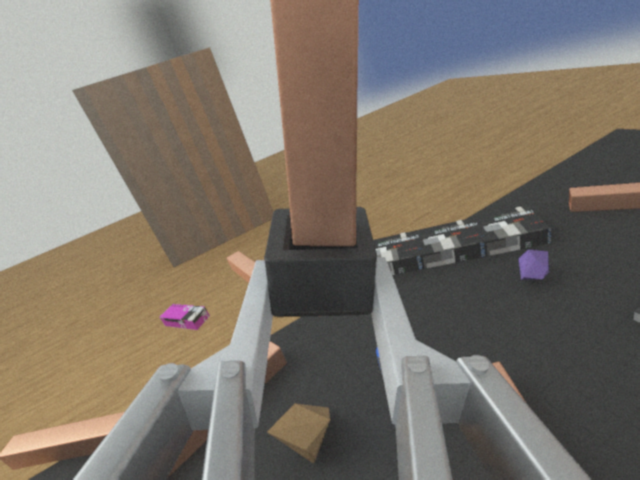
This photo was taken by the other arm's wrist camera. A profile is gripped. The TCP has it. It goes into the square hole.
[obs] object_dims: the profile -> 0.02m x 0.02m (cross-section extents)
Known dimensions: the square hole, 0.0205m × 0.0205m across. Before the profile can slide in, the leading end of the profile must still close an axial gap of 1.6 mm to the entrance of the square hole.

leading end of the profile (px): (326, 229)
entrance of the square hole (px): (319, 230)
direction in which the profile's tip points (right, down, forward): [0.04, 0.85, 0.53]
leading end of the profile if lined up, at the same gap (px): (319, 226)
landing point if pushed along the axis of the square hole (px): (326, 233)
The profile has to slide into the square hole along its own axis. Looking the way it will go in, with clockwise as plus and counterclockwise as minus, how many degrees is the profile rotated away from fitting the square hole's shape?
+6°
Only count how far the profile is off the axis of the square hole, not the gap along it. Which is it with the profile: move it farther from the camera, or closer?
Move it farther from the camera, 2.2 mm.
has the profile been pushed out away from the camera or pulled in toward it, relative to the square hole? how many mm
pulled in toward the camera, 2.2 mm
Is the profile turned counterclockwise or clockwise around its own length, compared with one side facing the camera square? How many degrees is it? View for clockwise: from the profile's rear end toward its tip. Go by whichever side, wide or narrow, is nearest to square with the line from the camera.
clockwise, 5°
